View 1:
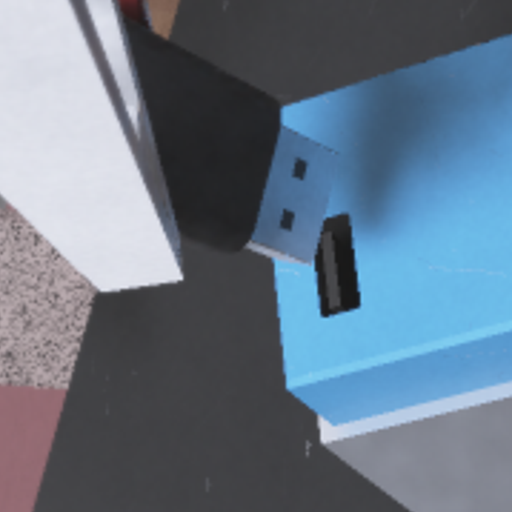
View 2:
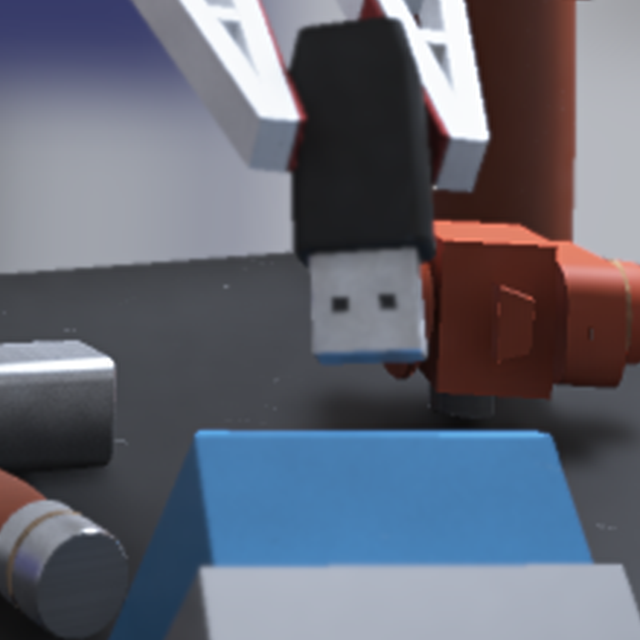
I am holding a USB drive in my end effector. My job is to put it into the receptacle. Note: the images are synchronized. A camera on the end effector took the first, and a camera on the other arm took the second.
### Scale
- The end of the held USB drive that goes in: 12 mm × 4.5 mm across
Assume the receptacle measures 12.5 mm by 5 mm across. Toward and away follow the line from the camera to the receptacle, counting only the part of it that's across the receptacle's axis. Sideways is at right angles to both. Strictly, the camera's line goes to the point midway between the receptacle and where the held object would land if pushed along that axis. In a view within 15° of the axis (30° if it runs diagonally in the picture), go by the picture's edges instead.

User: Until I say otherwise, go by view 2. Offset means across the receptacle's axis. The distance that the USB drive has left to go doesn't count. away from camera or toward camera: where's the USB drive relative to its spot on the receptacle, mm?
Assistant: away from camera, 3 mm
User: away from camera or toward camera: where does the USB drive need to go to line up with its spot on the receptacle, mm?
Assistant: toward camera, 3 mm
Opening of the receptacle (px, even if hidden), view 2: [401, 464]
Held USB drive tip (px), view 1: [311, 208]
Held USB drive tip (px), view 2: [369, 358]
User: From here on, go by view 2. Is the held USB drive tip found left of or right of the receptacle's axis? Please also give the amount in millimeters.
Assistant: 1 mm left
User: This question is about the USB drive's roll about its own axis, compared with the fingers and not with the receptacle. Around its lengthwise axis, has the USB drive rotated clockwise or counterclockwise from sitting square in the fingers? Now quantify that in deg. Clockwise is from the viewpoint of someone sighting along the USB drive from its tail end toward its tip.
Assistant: 28° clockwise
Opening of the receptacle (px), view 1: [335, 264]
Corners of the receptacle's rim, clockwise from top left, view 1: [309, 222], [349, 211], [361, 307], [320, 319]
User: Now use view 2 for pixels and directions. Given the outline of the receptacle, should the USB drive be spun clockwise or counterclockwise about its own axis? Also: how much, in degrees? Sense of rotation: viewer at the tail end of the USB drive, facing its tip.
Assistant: 28° counterclockwise
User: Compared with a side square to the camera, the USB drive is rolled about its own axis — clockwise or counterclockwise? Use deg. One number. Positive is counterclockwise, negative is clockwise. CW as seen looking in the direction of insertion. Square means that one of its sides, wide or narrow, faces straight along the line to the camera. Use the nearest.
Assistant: -9
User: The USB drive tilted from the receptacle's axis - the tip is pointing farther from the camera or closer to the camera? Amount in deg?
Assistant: 13° farther
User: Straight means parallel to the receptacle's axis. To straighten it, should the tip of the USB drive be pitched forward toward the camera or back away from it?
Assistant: The tip should be pitched forward toward the camera.
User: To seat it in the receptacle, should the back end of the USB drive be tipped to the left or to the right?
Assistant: left
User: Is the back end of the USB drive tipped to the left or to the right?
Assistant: right
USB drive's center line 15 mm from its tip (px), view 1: [215, 164]
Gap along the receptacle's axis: 14 mm
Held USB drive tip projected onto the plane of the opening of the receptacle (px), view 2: [399, 477]
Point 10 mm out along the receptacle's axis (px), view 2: [379, 378]
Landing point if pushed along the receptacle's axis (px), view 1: [359, 263]
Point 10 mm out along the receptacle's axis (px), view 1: [300, 227]
